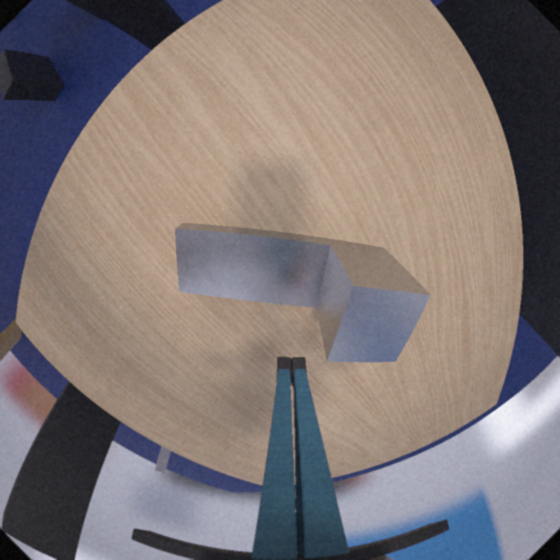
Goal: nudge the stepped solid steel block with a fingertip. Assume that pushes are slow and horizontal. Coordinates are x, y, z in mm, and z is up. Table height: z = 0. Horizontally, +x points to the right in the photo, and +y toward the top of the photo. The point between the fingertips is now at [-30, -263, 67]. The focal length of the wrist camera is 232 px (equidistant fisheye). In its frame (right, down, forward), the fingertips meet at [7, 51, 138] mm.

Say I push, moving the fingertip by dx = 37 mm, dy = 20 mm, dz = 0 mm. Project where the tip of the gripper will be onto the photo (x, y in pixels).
[354, 337]

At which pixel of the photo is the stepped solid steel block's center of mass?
[322, 285]

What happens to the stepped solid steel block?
It slides, and turns counterclockwise by about 15° (seen from above).
